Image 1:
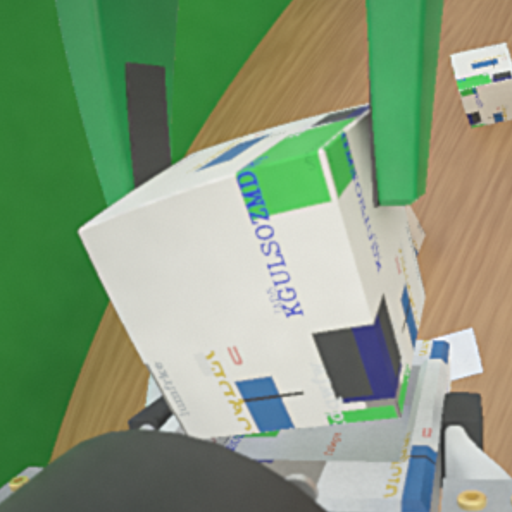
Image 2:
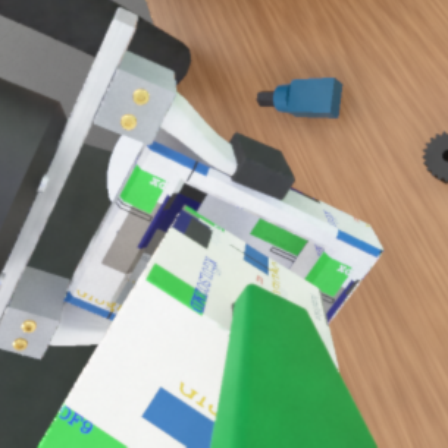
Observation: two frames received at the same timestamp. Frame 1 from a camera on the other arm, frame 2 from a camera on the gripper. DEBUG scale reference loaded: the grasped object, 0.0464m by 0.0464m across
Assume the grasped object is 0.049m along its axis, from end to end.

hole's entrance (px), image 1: (305, 398)
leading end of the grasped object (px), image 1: (314, 361)
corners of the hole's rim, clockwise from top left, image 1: (246, 360), (420, 358), (397, 456), (164, 451)
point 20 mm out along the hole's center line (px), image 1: (295, 316)
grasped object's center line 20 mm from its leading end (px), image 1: (285, 283)
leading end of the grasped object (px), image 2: (211, 309)
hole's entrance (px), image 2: (218, 280)
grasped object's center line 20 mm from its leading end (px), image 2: (202, 348)
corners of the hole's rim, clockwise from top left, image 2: (183, 185), (327, 252), (248, 363), (113, 306)
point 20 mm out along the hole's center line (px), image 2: (219, 328)
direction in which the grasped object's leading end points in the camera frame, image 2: [0.12, -0.07, 0.99]
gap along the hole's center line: 9.5 mm
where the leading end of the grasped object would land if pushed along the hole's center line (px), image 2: (211, 287)
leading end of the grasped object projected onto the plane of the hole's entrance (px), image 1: (319, 399)
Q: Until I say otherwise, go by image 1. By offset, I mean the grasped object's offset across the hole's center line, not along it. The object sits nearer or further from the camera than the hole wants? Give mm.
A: Nearer, 1.7 mm.
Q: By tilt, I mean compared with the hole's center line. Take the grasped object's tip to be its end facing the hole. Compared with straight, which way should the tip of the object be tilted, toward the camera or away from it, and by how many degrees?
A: Toward the camera, 9°
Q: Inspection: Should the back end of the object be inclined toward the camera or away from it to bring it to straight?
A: The back end should be inclined 9° away from the camera.
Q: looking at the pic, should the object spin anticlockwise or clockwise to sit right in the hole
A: anticlockwise
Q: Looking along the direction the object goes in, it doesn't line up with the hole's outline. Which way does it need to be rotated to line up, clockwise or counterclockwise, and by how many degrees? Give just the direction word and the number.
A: counterclockwise 2
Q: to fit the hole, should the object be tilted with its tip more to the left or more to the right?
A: left
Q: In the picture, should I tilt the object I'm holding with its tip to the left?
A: Yes
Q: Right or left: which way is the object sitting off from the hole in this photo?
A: right
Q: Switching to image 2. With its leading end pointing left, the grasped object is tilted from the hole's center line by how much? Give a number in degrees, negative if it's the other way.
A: -6
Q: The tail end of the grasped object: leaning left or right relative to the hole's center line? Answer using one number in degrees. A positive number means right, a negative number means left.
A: -6
